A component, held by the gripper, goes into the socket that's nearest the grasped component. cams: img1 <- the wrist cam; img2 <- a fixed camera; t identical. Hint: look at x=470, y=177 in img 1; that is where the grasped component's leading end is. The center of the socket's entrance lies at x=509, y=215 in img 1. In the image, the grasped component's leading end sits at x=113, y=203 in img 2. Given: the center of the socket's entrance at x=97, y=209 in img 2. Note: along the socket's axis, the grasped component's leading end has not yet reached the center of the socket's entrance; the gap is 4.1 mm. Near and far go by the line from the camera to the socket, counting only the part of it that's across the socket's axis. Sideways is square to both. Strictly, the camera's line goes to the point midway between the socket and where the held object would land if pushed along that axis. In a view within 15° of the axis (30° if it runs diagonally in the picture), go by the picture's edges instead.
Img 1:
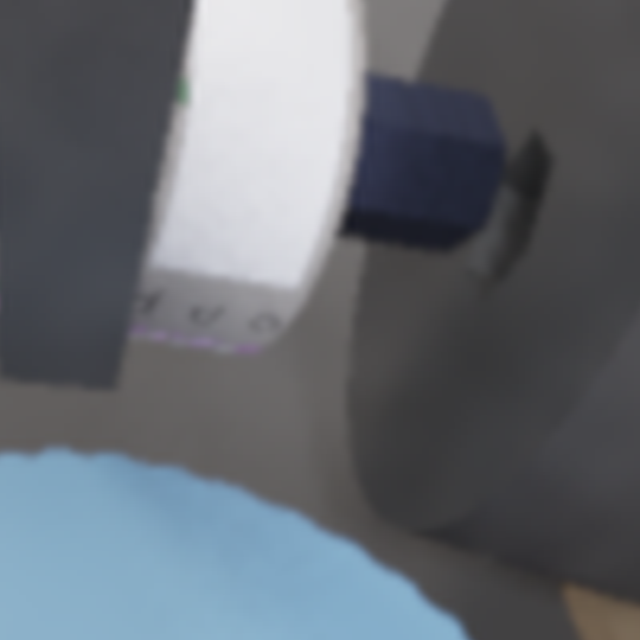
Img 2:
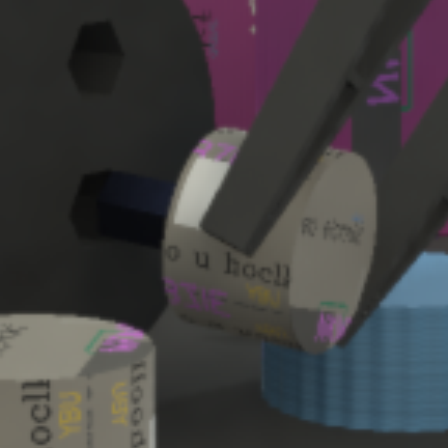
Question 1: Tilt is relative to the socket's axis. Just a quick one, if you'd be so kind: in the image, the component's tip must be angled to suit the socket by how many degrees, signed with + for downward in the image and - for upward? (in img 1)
+9°

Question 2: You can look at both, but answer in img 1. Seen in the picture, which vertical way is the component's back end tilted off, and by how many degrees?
Down, 9°

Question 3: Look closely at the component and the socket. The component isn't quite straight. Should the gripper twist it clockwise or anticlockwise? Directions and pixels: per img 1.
anticlockwise

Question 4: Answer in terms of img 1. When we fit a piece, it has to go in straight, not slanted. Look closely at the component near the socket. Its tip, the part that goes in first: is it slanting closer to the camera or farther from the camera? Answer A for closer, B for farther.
B

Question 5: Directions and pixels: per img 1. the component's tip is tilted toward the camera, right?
no

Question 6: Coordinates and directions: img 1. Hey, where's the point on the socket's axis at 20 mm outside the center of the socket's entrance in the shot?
x=282, y=130

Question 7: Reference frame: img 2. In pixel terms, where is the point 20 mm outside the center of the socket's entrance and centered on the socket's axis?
x=194, y=225

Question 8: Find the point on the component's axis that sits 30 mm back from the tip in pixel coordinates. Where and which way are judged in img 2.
x=283, y=241

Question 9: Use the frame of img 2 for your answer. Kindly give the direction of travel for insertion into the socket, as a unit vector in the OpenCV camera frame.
[-0.72, -0.06, 0.69]

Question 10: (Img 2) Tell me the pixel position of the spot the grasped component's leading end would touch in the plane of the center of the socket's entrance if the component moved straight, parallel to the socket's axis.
x=94, y=200

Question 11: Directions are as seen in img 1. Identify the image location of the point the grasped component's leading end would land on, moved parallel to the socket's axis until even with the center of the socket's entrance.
x=515, y=194
